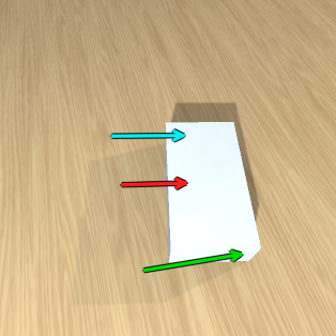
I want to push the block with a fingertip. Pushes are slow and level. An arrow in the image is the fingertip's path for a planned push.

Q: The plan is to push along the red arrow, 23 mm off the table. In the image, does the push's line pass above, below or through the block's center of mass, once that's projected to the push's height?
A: Through it

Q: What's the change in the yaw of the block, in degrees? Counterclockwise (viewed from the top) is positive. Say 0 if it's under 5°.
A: 0
